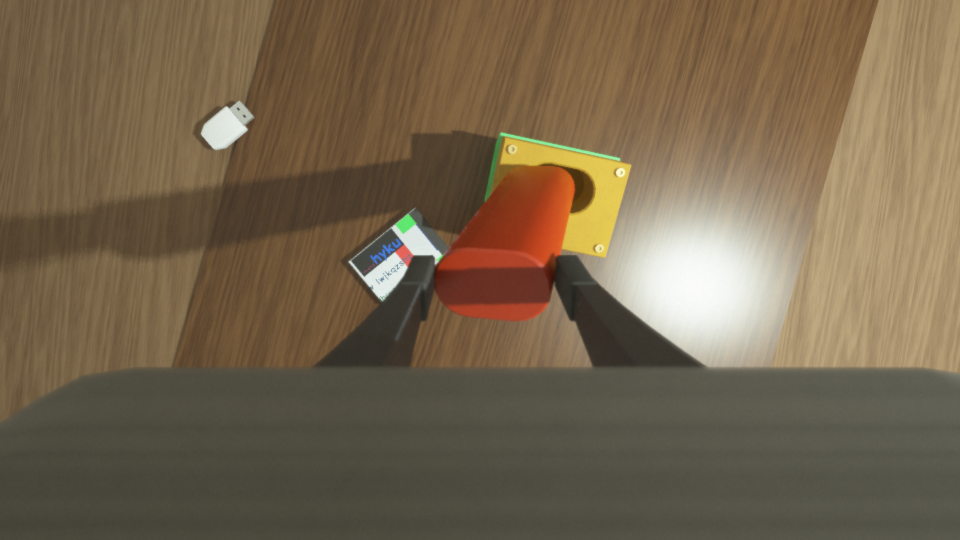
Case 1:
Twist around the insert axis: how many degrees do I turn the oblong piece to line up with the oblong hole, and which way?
12°, clockwise
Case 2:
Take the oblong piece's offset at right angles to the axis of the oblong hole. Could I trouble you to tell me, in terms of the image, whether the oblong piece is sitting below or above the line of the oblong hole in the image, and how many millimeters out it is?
Above, 2 mm
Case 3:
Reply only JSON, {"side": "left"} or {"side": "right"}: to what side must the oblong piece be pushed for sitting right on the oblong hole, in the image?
{"side": "right"}
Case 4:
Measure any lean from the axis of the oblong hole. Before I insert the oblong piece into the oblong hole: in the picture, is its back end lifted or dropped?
Dropped
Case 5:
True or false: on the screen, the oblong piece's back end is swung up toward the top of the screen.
False
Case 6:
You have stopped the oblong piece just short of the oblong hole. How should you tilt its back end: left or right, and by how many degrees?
Right, 12°
